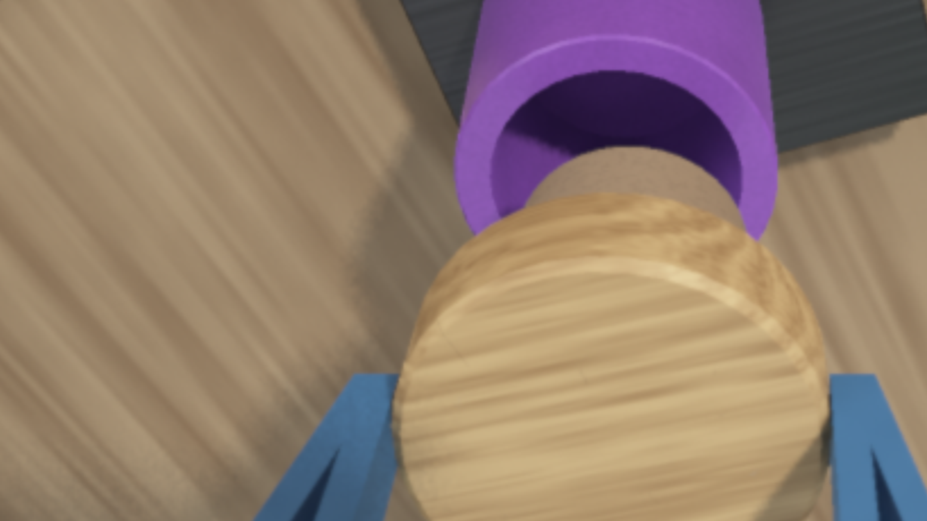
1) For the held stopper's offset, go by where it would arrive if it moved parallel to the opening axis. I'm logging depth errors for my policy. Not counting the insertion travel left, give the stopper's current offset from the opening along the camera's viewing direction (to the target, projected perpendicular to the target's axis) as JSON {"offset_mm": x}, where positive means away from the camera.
{"offset_mm": -1.3}
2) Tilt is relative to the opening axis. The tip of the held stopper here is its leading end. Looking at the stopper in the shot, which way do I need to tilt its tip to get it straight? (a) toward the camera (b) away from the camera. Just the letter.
a
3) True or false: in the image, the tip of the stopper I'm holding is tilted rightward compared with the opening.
True
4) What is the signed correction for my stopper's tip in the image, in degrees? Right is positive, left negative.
-2°
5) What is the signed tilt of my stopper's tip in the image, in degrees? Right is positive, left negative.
2°
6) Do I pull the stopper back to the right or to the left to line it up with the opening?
left
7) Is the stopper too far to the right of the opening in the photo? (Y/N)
Y
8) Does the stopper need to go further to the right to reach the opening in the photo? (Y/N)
N
